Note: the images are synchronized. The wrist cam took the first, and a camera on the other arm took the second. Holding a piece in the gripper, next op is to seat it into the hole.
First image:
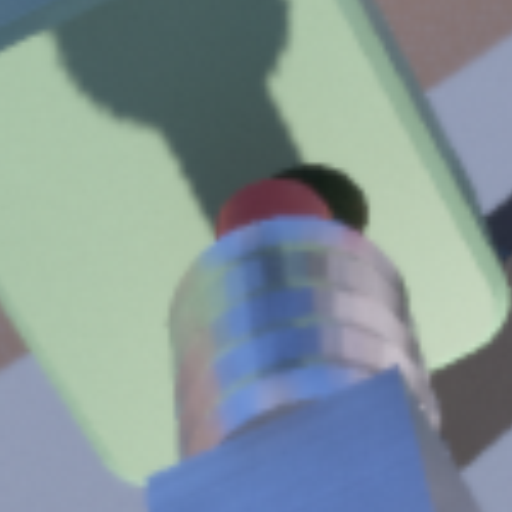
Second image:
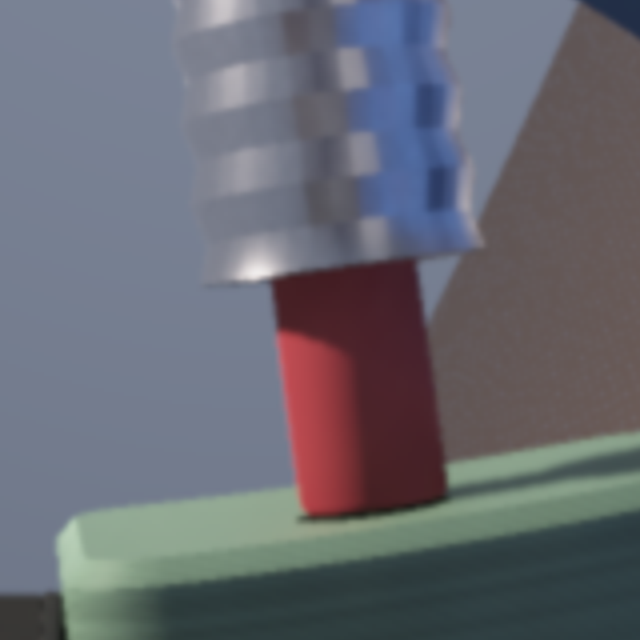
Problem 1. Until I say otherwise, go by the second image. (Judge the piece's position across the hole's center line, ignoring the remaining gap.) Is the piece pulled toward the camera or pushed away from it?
pushed
